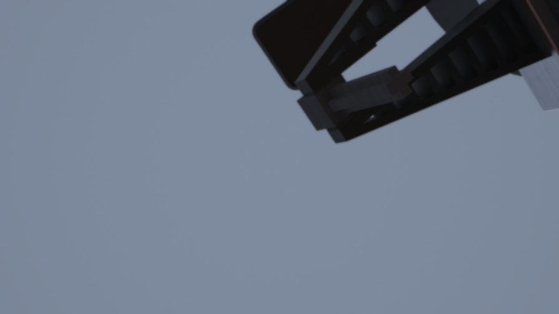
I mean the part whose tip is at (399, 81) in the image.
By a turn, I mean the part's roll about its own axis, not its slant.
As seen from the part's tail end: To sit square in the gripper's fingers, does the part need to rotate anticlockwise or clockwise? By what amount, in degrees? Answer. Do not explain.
0 deg
